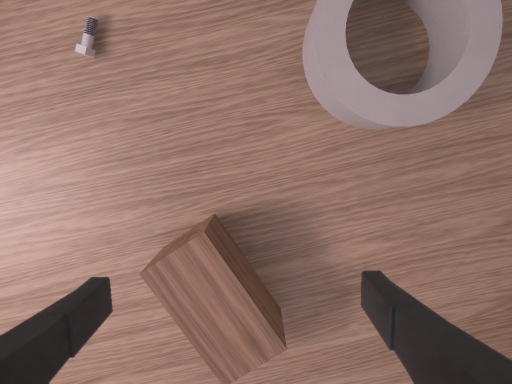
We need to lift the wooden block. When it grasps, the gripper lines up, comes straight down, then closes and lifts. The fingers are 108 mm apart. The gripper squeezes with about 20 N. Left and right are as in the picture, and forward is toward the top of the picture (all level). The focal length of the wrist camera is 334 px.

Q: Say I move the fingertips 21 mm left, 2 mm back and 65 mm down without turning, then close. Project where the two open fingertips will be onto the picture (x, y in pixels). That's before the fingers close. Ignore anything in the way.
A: (122, 251) and (294, 247)

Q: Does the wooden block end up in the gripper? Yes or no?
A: No
